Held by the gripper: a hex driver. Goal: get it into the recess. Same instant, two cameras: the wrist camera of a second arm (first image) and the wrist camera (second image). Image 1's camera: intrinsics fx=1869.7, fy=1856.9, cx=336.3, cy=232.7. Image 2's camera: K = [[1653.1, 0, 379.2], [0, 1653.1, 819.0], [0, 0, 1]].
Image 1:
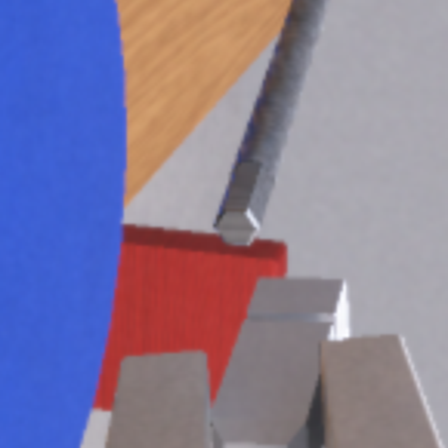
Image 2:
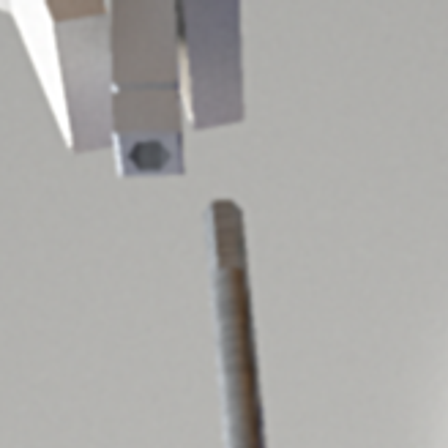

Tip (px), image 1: (236, 228)
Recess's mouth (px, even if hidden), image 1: (305, 309)
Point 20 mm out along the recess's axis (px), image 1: (337, 206)
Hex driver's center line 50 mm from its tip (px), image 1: (302, 27)
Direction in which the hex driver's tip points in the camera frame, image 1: [-0.11, 0.47, -0.87]
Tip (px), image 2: (222, 210)
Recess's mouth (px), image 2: (149, 155)
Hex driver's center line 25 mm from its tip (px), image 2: (240, 392)
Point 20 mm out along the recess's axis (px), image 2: (153, 293)
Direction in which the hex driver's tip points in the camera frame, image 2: [-0.11, -0.92, 0.38]
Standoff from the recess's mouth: 10.7 mm
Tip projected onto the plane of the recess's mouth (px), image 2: (218, 138)
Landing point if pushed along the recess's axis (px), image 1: (213, 284)
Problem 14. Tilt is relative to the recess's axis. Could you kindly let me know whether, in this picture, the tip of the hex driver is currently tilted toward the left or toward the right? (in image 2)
The tip is tilted toward the left.
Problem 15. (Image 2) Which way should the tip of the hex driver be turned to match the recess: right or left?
Right
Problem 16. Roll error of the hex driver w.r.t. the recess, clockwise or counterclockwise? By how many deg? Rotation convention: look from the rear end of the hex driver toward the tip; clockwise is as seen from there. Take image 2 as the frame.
Counterclockwise, 1°
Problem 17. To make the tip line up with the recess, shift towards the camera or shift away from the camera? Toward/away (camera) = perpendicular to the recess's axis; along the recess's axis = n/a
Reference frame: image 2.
Away
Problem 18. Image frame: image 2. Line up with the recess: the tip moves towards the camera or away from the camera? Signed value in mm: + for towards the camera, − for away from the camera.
-2.6
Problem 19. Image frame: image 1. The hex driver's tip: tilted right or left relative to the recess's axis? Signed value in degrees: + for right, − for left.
2
